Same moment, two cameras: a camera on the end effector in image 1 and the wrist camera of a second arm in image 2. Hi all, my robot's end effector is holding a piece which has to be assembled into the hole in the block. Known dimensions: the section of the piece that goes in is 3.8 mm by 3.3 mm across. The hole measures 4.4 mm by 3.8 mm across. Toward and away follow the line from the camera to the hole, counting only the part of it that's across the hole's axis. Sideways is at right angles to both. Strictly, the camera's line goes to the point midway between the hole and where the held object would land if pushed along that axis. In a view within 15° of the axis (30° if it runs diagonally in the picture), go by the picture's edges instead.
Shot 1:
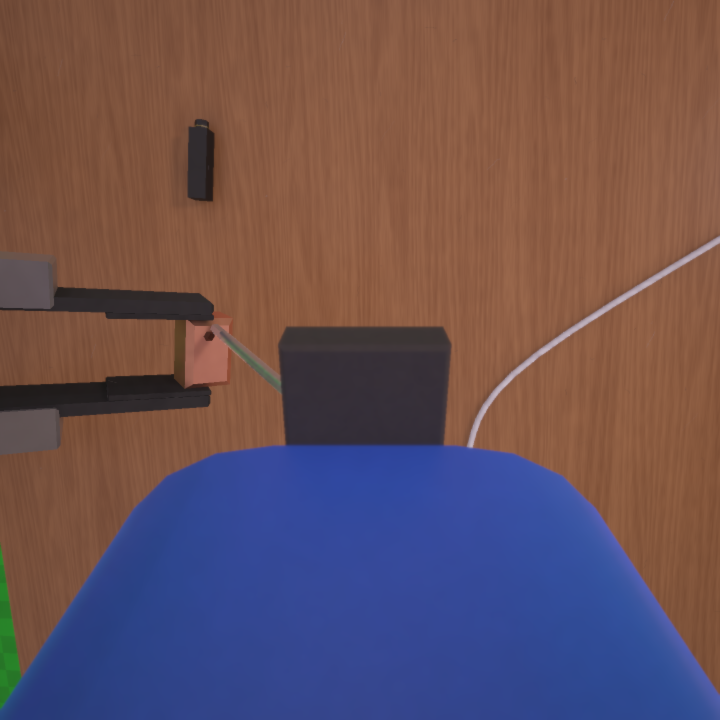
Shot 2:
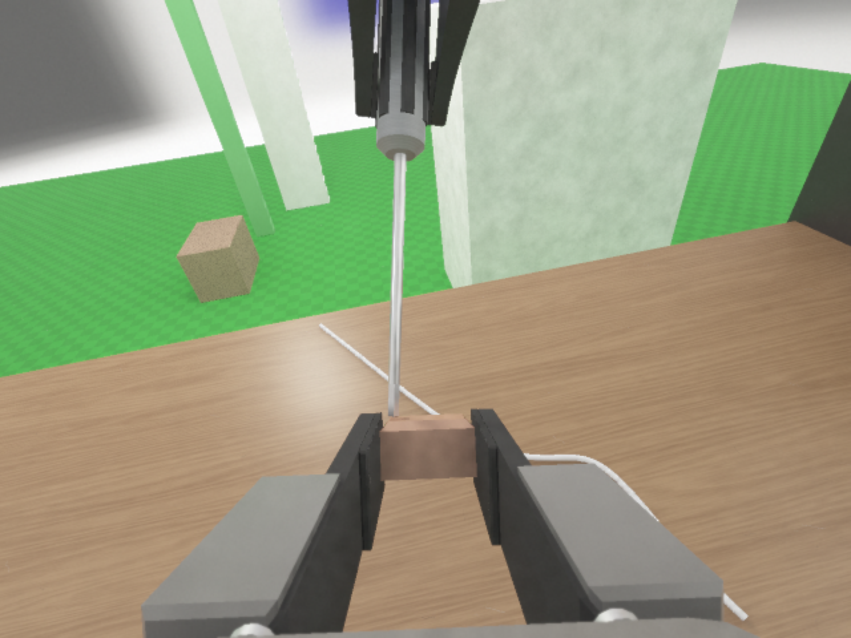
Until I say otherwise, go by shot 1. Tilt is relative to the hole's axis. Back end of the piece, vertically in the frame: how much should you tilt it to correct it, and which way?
4°, up

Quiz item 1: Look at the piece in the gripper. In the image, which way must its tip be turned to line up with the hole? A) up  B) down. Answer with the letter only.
B

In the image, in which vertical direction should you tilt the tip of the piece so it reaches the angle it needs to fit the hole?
Down

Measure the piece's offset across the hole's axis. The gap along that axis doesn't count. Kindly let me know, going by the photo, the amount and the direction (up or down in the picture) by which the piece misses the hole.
Up, 3.7 mm

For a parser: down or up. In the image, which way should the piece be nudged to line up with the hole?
down

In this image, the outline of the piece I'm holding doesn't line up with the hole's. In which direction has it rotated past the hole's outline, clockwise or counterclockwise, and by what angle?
Counterclockwise, 10°.
